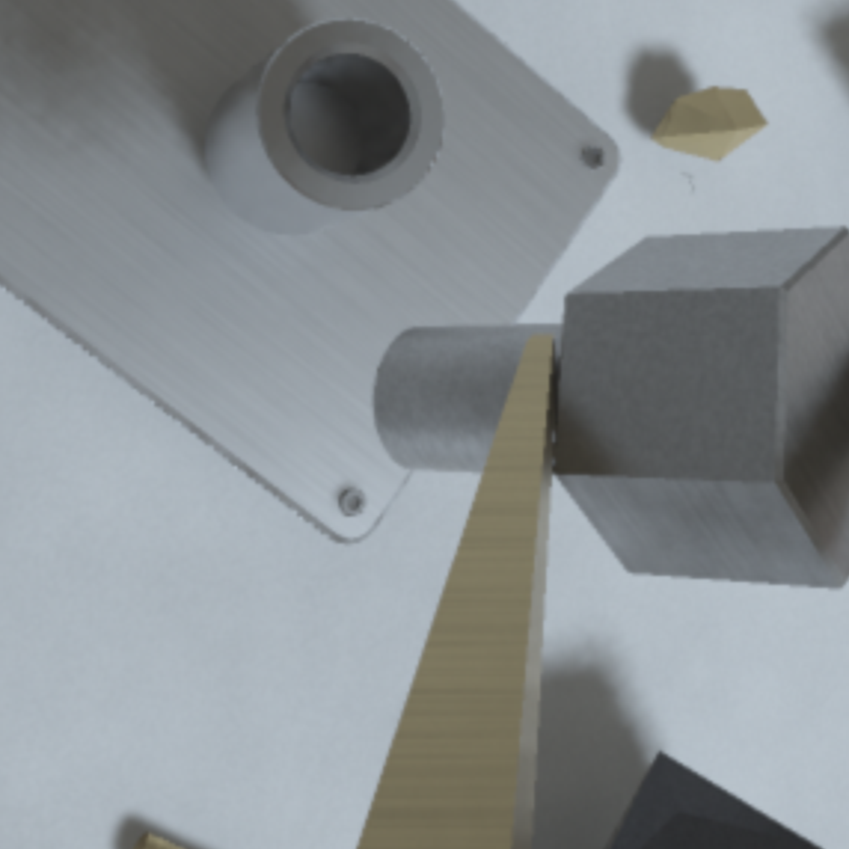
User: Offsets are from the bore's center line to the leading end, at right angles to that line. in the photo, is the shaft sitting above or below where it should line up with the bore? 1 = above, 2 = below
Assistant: 2
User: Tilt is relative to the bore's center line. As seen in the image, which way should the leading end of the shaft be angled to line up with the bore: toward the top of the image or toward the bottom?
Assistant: bottom
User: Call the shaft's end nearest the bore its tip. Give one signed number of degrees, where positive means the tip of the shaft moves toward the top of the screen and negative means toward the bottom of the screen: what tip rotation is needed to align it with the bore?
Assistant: -11.2
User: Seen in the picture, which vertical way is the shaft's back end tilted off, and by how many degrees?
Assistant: Down, 11.2°
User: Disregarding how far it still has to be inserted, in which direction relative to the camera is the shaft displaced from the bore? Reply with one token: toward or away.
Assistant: toward
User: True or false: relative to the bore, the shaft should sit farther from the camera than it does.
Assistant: True
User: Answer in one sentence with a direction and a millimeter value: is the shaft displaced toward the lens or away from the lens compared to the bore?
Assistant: It is displaced 17 mm toward the lens.
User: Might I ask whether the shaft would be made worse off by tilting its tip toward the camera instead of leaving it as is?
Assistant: Yes
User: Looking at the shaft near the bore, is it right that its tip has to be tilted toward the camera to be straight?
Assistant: No
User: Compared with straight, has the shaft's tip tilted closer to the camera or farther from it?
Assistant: Closer to the camera.
